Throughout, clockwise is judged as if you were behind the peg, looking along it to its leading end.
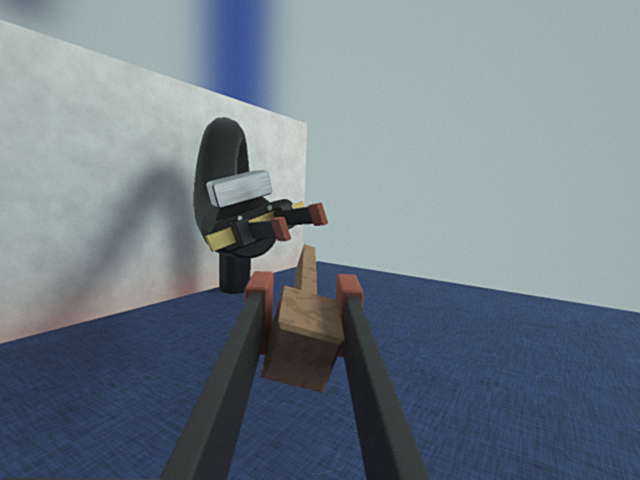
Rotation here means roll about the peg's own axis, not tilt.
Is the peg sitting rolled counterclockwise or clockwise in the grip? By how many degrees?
15° clockwise
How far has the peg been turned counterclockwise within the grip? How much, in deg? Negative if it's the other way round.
-15
